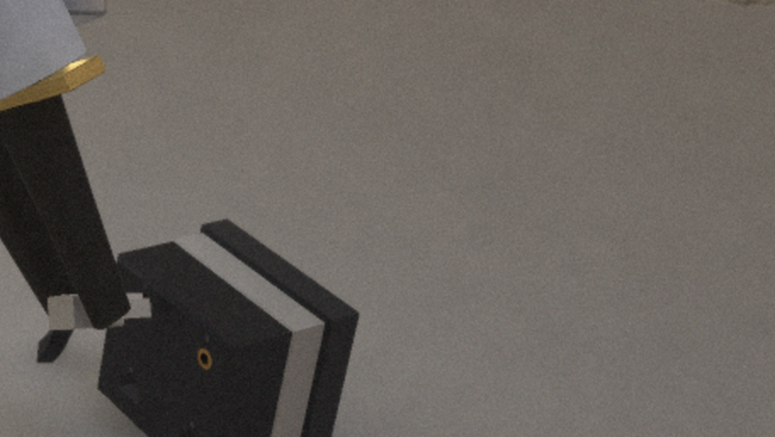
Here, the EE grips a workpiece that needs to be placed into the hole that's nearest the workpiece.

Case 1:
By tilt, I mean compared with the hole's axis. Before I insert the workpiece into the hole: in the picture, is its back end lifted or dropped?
Lifted
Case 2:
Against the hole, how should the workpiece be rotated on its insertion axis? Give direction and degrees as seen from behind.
Clockwise 32°
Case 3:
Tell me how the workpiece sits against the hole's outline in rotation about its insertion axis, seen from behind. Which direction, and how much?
Counterclockwise, 32 degrees
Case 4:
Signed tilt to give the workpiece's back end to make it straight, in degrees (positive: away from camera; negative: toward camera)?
+11°
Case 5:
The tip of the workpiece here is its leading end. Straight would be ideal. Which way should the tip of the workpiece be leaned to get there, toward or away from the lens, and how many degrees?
Toward the lens, 11°
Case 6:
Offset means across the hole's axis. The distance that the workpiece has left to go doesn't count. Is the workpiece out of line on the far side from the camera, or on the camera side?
On the camera side, 7 mm.
